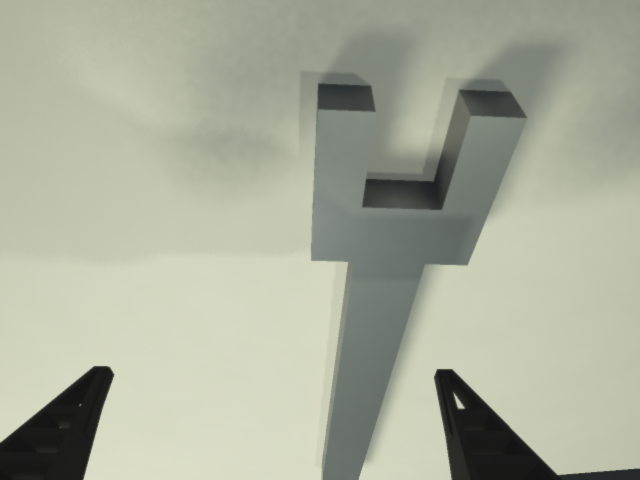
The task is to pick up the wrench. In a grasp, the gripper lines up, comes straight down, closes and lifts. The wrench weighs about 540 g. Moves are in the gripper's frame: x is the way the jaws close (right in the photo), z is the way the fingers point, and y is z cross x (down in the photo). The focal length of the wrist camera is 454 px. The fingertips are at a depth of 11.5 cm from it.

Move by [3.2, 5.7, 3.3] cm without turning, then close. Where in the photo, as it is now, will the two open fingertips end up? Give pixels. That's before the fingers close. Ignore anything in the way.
[264, 367] and [471, 369]

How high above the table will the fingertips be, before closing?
0.8 cm

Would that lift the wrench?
Yes

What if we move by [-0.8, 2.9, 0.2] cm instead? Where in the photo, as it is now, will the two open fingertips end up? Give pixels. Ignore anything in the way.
[115, 412] and [387, 414]

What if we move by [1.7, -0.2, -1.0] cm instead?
[169, 404] and [516, 407]

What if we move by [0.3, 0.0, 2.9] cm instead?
[153, 283] and [427, 285]
